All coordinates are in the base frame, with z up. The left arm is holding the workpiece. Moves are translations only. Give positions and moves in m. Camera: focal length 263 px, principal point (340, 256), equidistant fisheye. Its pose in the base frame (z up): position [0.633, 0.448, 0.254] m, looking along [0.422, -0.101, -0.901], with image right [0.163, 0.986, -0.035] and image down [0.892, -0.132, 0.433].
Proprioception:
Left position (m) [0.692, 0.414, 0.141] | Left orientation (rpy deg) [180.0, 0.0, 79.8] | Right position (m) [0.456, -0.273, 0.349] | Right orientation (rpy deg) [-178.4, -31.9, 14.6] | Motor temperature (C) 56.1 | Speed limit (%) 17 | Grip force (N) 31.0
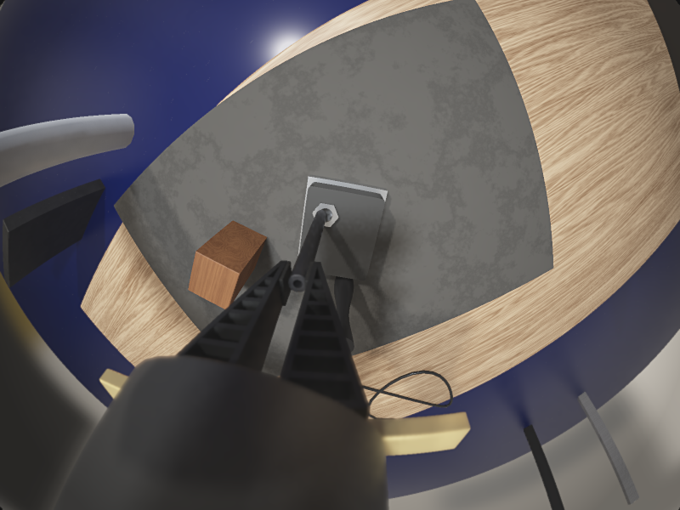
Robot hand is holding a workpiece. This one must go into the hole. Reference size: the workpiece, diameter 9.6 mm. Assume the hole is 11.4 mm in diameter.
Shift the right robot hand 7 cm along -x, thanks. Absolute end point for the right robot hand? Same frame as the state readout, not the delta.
[0.386, -0.273, 0.349]

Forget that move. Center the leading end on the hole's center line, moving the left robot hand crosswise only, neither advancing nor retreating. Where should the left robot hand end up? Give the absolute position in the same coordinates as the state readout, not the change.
[0.693, 0.417, 0.141]
